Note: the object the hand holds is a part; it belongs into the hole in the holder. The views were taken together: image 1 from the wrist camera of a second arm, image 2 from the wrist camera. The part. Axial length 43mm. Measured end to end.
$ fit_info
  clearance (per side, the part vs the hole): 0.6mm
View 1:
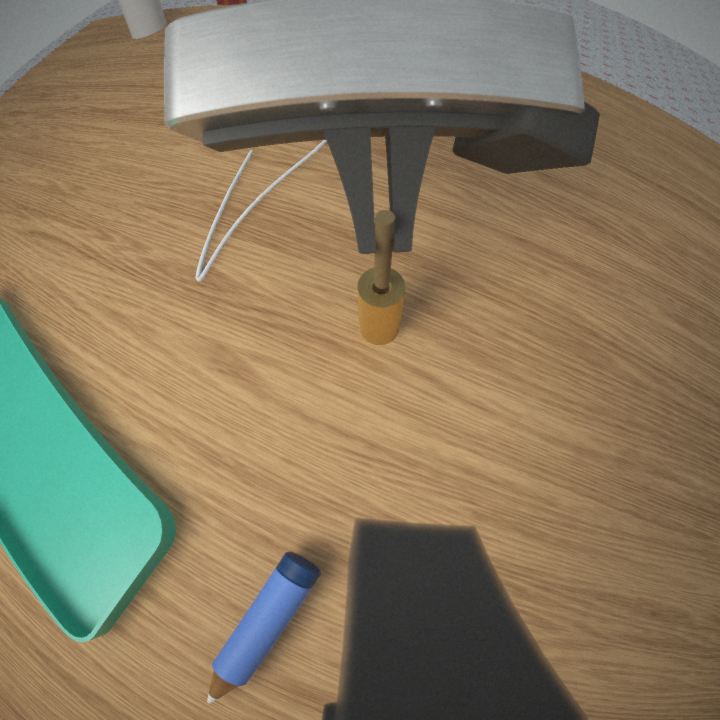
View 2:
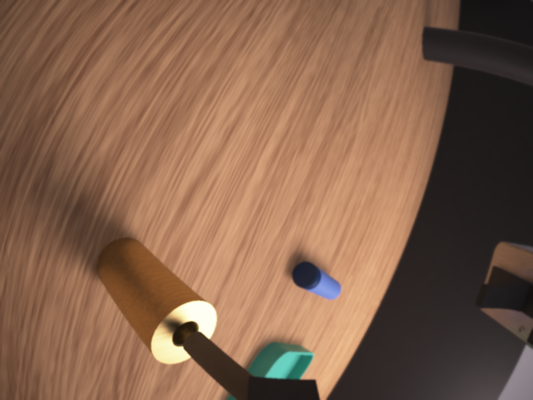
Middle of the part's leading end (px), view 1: (381, 282)
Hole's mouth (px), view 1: (381, 286)
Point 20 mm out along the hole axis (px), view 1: (382, 260)
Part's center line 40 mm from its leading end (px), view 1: (384, 223)
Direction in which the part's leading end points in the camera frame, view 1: [0.01, 0.36, 0.93]
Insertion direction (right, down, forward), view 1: [0.01, 0.36, 0.93]
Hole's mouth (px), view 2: (185, 334)
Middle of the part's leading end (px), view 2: (193, 341)
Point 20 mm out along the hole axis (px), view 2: (238, 382)
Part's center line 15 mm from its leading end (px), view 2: (233, 377)
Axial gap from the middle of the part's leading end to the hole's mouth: 3 mm
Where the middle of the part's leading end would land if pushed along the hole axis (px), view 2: (185, 333)
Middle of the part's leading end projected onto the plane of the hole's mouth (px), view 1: (381, 286)
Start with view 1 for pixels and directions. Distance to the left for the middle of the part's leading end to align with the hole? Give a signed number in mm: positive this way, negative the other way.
0
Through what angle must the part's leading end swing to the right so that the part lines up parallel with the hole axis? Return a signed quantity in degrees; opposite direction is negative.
0
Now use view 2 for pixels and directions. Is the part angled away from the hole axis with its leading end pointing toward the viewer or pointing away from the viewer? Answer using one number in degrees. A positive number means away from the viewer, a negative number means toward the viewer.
0
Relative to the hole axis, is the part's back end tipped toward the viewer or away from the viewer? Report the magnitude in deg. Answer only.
0 degrees
